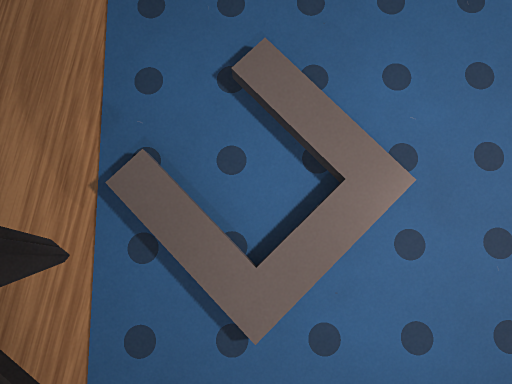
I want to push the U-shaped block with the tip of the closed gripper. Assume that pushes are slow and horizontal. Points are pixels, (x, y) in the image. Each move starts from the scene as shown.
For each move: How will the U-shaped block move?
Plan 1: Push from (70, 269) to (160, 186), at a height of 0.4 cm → It slides, and turns clockwise by about 10° (seen from above).
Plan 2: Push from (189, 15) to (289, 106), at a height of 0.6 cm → It slides, and turns clockwise by about 15° (seen from above).
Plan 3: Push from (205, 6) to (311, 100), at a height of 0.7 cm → It slides, and turns clockwise by about 20° (seen from above).
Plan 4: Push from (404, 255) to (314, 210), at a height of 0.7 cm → It slides along with almost no turn.
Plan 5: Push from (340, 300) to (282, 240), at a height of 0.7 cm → It slides, and turns clockwise by about 10° (seen from above).
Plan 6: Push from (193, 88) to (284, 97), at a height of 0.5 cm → It slides, and turns clockwise by about 10° (seen from above).
